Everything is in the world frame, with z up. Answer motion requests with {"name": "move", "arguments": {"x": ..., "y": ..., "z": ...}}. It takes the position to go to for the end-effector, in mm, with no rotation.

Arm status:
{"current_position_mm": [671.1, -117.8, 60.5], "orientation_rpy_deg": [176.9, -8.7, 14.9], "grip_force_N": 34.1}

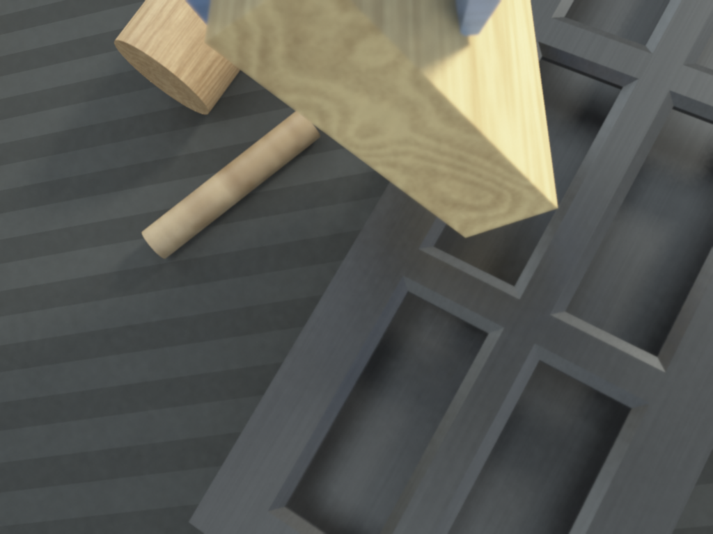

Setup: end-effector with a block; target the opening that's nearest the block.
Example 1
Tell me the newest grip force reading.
34.1 N
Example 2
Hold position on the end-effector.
{"name": "move", "arguments": {"x": 671.1, "y": -117.8, "z": 60.5}}
